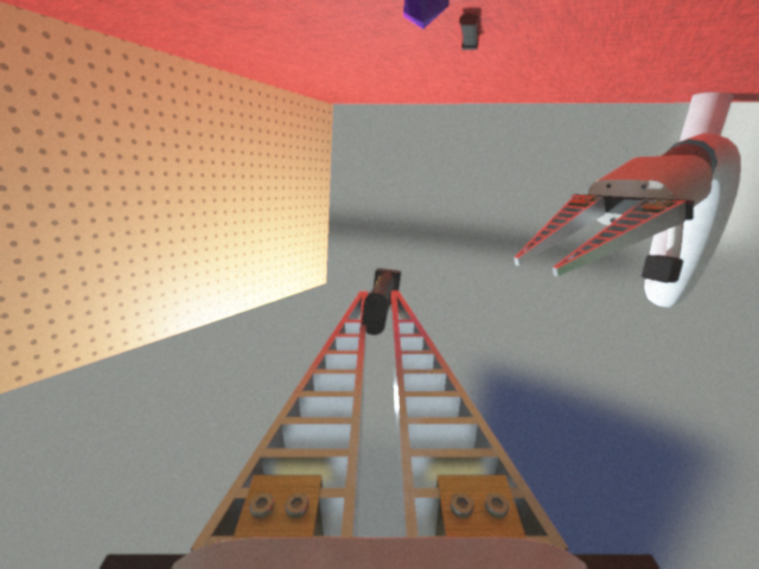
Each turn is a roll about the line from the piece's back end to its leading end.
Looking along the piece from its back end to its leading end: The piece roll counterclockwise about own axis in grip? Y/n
no
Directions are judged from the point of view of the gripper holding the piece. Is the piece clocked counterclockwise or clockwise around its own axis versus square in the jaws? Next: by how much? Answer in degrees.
7 degrees clockwise
